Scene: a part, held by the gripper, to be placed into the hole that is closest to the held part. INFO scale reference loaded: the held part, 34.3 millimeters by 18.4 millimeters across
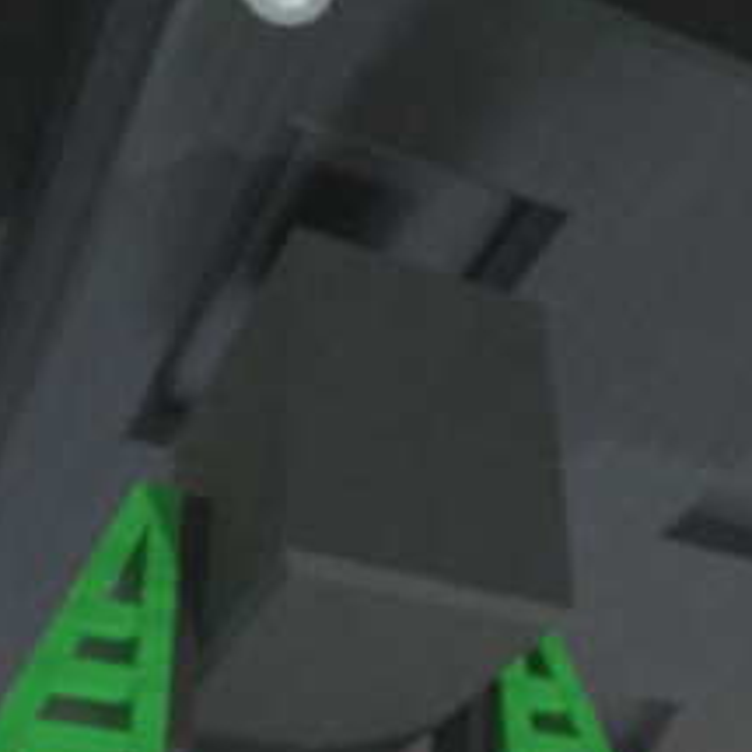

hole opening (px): (327, 335)
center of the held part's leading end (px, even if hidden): (325, 398)
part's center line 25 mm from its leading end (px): (319, 704)
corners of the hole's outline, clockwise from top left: (298, 144), (535, 222), (349, 476), (151, 430)
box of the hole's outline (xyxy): [151, 144, 535, 476]
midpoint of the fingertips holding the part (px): (327, 542)
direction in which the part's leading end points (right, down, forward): [-0.02, -0.83, 0.56]
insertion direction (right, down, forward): [-0.06, -0.81, 0.59]
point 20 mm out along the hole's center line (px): (332, 540)
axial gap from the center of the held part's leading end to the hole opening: 8.8 mm
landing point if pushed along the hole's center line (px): (324, 313)
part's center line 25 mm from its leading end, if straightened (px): (331, 697)
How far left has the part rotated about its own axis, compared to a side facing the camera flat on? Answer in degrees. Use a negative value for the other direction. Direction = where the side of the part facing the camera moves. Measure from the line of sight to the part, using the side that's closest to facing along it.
-21.9
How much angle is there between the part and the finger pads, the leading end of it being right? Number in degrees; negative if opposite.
0.8
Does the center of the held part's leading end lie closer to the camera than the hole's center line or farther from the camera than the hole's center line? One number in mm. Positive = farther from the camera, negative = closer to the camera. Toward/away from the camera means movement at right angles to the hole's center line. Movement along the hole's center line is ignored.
-2.6
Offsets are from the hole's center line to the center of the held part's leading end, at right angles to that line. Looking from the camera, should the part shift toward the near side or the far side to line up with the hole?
Far side
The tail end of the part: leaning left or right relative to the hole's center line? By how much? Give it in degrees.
left, 1.8 deg
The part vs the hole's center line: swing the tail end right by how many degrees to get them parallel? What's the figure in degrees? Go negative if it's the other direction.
1.8
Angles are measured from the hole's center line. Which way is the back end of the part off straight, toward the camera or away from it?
Away from the camera, by 2.2°.
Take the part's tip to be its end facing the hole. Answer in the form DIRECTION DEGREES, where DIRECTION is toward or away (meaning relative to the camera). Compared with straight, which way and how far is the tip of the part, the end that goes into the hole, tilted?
toward 2.2
